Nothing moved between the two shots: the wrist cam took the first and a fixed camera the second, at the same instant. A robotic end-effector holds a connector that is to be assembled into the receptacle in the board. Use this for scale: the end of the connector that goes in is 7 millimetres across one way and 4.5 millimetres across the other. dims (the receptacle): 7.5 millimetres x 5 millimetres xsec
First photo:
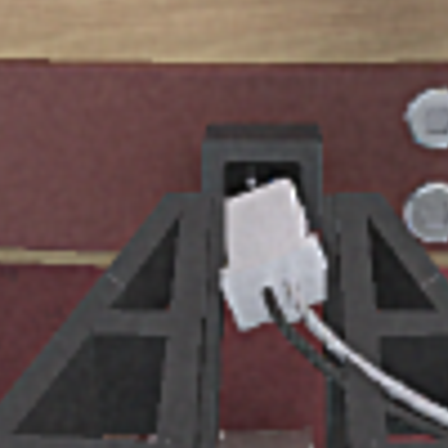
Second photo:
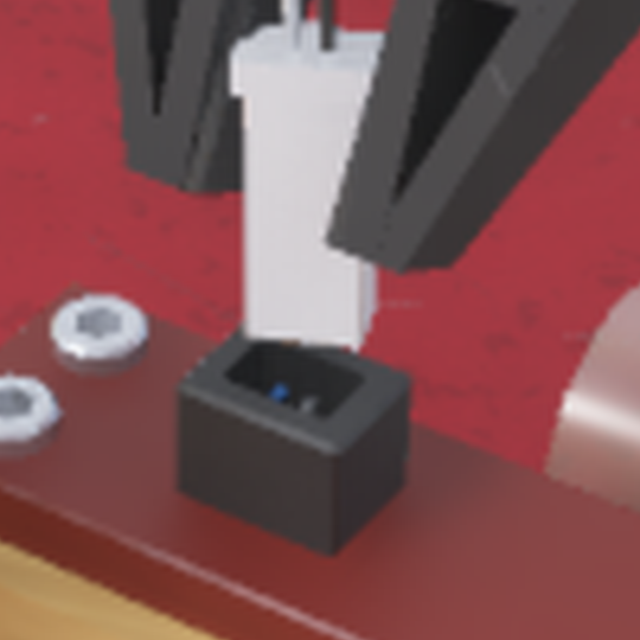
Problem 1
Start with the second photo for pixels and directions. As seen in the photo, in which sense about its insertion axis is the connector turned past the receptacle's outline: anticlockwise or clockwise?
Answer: anticlockwise
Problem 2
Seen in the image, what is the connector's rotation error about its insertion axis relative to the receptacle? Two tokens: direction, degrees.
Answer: anticlockwise 22
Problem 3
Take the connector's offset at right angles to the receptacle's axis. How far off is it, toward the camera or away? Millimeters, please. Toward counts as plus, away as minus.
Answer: -1.3 mm
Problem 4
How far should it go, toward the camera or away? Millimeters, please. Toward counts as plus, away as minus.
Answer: +1.3 mm
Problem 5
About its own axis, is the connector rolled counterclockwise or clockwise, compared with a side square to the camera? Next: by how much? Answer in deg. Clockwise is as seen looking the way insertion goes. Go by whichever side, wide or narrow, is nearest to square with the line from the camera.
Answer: 10° clockwise
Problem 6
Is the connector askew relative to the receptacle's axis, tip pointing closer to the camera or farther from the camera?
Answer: closer
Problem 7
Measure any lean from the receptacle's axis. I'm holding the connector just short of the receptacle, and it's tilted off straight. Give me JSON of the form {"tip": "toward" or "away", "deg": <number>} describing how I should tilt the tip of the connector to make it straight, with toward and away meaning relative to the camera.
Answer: {"tip": "away", "deg": 7}
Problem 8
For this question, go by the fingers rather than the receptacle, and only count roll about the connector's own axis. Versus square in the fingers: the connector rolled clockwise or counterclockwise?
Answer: counterclockwise
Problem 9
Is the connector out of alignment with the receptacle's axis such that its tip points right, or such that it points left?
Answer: right
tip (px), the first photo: (261, 209)
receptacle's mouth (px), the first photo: (262, 186)
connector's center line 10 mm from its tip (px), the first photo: (270, 249)
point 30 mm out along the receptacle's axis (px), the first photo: (258, 287)
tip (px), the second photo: (310, 326)
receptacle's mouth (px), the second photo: (295, 377)
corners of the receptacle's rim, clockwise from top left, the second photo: (219, 377), (264, 334), (371, 377), (326, 421)
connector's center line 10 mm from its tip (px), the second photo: (310, 177)
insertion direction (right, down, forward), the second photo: [0.03, 0.77, 0.64]
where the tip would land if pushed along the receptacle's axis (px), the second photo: (308, 364)
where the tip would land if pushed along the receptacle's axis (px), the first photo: (262, 201)
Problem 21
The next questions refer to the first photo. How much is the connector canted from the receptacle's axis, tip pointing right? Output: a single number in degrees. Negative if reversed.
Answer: -5
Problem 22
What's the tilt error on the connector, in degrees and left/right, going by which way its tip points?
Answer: 5° left
